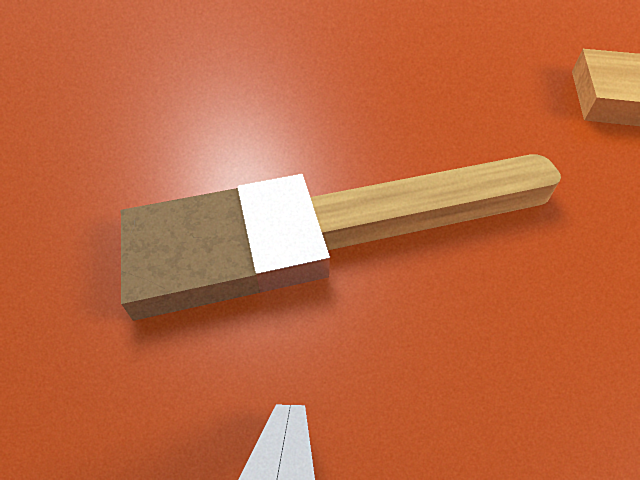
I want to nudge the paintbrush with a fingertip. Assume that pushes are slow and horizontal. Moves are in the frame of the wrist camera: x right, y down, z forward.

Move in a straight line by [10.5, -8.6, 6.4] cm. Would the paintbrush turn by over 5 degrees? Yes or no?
Yes
